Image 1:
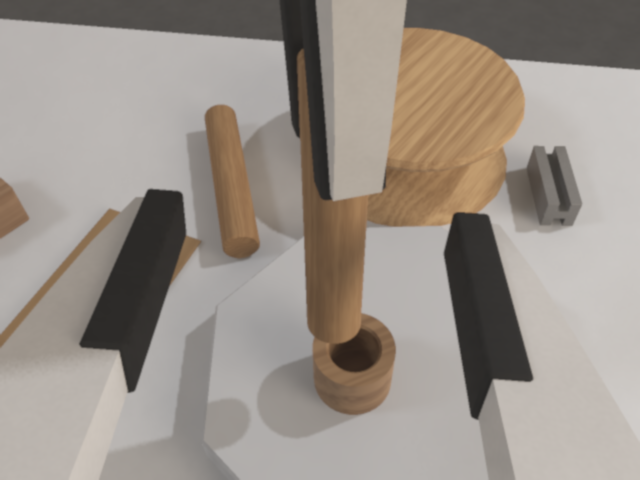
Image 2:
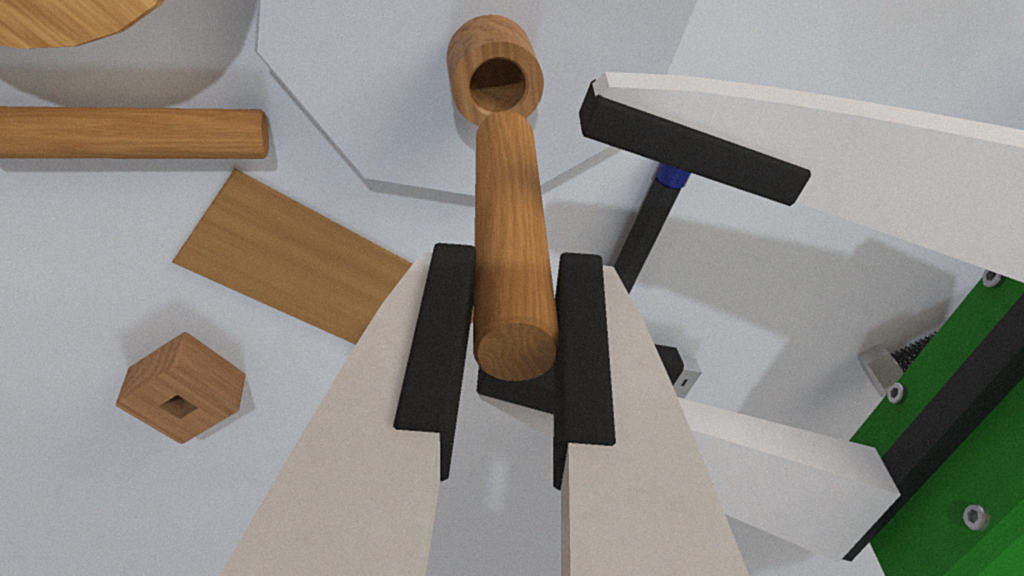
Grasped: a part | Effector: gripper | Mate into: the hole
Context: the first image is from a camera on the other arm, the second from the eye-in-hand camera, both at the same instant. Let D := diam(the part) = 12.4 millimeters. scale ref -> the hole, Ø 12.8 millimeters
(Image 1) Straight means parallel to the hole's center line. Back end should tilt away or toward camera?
toward

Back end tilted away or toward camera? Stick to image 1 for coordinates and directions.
away

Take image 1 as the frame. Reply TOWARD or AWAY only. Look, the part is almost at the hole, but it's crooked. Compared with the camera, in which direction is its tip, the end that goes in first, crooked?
TOWARD

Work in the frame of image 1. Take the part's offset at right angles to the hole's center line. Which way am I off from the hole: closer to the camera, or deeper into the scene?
Closer to the camera.

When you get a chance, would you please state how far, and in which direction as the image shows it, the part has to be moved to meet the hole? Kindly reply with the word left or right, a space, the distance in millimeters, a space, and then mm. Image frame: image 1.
right 5.0 mm

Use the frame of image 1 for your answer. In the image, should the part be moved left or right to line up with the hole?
Right

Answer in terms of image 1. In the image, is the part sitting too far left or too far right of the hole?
Left
